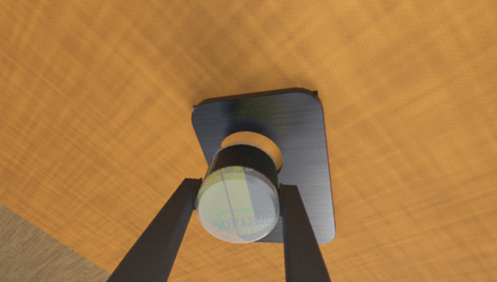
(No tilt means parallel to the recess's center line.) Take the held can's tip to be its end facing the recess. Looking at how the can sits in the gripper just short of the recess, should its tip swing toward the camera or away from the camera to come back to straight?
Its tip should swing 14° toward the camera.

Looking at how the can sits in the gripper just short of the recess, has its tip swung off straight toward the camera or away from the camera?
Its tip has swung 14° away from the camera.

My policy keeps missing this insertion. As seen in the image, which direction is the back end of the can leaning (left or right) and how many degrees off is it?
Right, 5 degrees

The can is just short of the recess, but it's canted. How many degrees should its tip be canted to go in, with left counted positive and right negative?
-5°

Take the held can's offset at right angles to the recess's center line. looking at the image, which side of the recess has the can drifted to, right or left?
left
